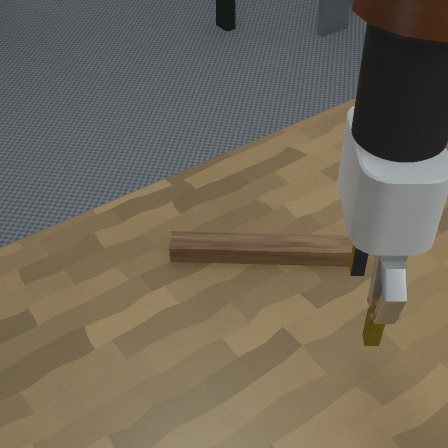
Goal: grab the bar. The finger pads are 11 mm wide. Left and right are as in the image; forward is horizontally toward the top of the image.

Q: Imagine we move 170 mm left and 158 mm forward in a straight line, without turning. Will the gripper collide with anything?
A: No.
